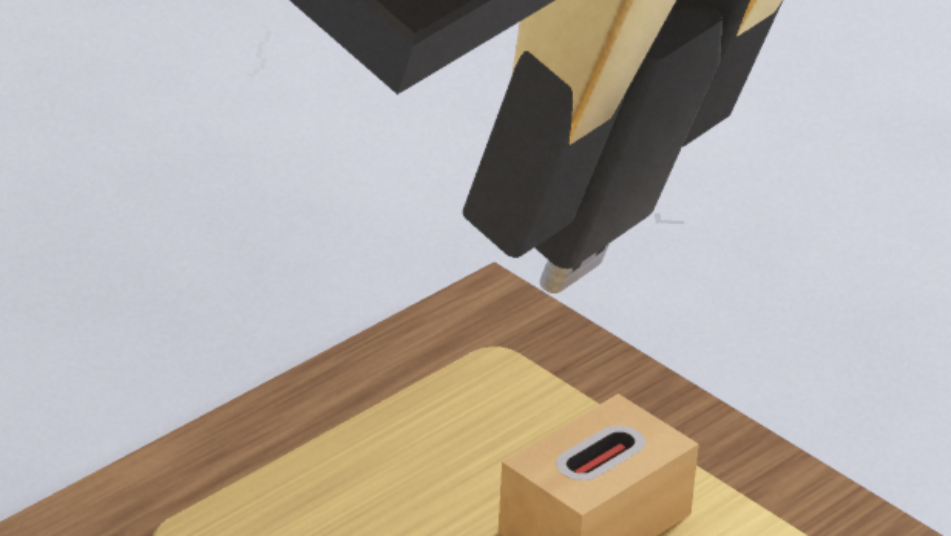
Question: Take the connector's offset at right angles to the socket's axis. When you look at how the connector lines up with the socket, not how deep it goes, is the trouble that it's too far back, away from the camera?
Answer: Yes
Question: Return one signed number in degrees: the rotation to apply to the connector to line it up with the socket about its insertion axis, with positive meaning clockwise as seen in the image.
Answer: 5
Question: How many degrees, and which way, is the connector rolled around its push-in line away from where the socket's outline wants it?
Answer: 5° counterclockwise.
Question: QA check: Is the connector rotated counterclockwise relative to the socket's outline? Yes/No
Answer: Yes
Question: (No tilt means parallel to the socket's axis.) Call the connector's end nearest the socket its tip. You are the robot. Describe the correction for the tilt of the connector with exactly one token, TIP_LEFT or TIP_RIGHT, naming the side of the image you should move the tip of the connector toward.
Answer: TIP_RIGHT
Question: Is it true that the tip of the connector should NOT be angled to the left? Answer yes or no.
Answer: yes
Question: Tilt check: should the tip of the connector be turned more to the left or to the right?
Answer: right
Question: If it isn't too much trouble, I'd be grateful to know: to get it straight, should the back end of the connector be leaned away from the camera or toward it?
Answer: Away
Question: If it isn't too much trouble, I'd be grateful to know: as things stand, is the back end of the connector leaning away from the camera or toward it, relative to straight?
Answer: Toward
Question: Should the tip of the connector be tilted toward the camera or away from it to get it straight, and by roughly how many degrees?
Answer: Toward the camera, 13°
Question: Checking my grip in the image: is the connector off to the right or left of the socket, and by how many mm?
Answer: Left, 4 mm
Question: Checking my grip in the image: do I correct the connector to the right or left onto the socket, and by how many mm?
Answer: Right, 4 mm
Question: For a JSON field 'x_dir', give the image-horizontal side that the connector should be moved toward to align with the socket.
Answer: right
